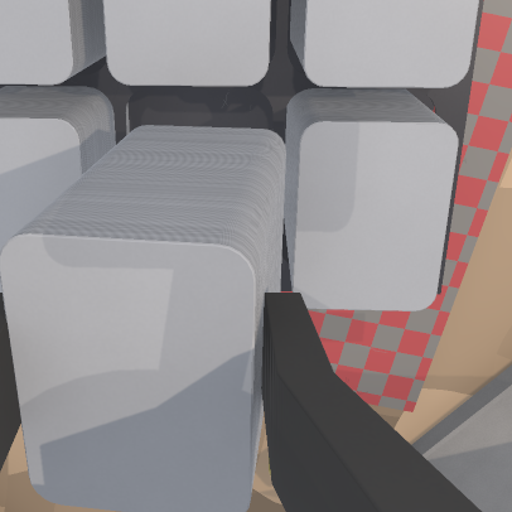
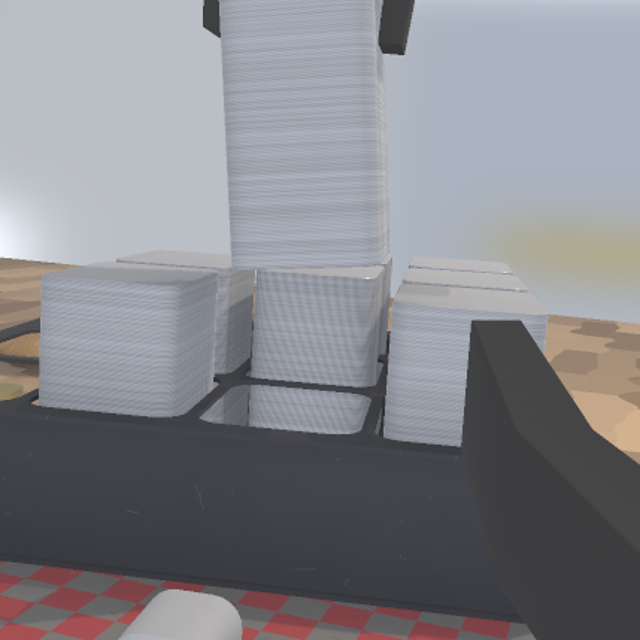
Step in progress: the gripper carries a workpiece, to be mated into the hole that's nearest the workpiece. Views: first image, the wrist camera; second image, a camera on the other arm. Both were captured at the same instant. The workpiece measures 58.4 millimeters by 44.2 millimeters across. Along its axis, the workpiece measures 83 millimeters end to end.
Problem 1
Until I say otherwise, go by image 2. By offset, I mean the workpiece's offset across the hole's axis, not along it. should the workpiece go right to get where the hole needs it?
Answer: no

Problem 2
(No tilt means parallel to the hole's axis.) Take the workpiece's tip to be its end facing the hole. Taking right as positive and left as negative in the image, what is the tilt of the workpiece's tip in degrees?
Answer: 6°
